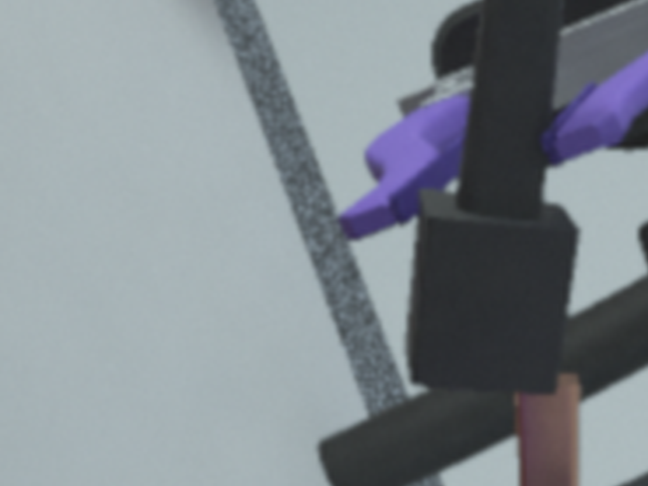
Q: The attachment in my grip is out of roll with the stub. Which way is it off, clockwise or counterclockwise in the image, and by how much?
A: Counterclockwise, by 12.5°.

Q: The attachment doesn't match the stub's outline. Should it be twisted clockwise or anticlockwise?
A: clockwise

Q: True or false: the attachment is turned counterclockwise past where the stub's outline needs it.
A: True

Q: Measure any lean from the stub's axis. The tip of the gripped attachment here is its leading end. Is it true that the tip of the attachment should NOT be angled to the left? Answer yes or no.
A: yes

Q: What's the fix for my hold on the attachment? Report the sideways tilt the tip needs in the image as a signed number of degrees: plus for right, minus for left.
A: 8.8°

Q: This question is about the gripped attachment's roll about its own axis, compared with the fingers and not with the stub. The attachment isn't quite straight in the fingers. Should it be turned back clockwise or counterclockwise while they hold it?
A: It should be turned back clockwise, 19.4 degrees.

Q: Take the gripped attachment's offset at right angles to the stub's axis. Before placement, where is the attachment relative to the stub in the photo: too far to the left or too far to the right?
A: It's too far to the left.
